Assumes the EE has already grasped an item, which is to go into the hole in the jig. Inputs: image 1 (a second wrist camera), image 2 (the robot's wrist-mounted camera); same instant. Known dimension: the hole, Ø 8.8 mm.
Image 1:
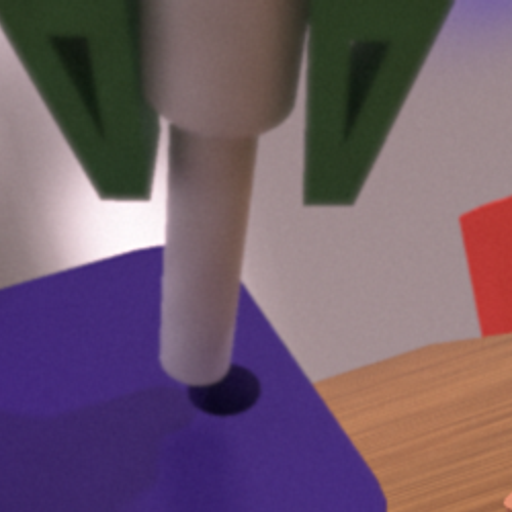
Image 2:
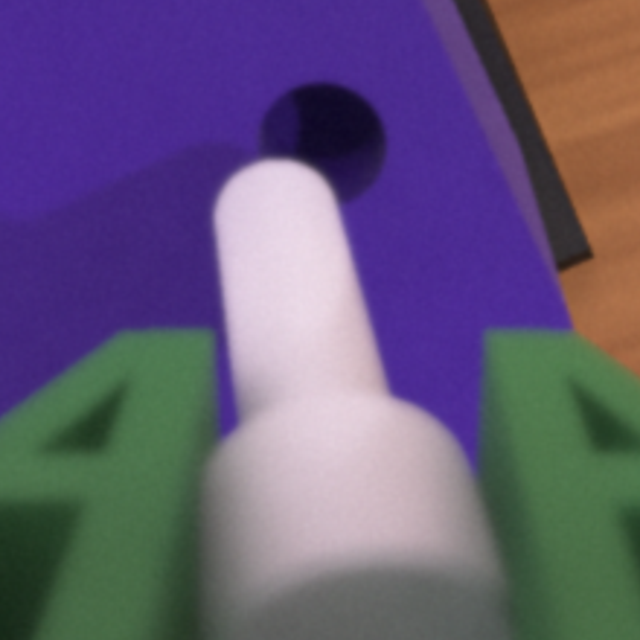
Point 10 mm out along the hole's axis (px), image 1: (220, 317)
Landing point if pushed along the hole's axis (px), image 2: (280, 179)
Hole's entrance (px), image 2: (322, 146)
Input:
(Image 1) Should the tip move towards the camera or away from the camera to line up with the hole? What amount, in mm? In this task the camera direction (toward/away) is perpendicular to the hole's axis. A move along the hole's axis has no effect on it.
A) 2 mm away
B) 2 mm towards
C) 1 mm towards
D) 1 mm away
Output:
A
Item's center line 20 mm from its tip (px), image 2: (310, 389)
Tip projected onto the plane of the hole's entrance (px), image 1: (198, 403)
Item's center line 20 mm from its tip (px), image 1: (208, 195)
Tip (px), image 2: (276, 217)
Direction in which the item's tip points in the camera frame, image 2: [-0.13, -0.60, 0.79]
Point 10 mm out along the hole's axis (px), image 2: (319, 203)
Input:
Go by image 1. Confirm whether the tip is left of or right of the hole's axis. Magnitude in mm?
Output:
3 mm left
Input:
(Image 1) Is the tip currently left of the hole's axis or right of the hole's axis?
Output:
Left
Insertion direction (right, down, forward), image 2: [0.00, -0.55, 0.84]
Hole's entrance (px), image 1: (224, 389)
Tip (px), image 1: (195, 358)
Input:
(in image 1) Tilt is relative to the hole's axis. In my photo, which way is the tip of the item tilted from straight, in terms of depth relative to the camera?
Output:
Away from the camera
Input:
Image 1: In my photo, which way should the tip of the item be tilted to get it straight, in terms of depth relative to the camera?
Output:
Toward the camera
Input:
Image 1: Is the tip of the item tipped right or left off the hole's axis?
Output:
Left
